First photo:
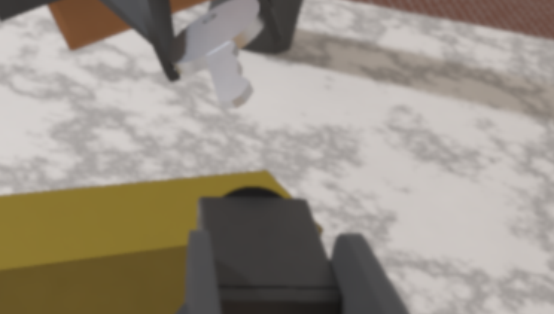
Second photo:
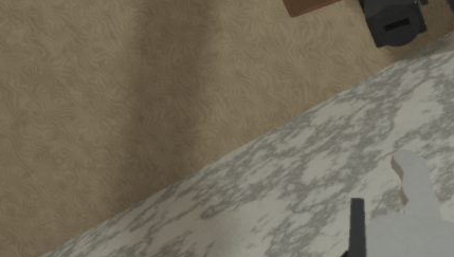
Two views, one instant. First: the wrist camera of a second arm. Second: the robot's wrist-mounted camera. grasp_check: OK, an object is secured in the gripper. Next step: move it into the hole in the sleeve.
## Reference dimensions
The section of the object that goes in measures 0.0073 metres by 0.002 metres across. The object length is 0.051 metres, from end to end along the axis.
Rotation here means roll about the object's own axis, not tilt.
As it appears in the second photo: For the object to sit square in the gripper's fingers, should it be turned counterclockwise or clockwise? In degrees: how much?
10 degrees counterclockwise

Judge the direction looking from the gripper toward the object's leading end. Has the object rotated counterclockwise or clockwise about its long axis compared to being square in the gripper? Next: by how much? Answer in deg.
10 degrees clockwise
